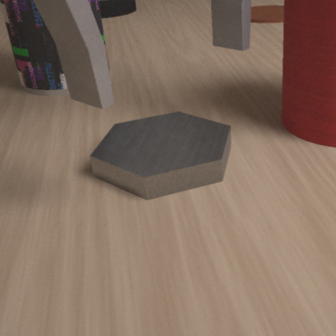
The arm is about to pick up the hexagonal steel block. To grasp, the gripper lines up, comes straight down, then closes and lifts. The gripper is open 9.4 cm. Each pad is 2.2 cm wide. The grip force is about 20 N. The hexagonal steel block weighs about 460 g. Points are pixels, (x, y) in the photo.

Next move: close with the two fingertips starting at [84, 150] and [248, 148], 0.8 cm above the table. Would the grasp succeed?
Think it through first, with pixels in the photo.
Way in: clear.
The fingers overlap it by 0.6 cm from their tips.
Width at the pads: 7.2 cm
Once gripped, the pads press on it head-on.
Weight: about 460 g
Center of mass: [164, 150], 0.1 cm horizontally from the middle of where it's gripped
The pads can hold that.
Answer: Yes.
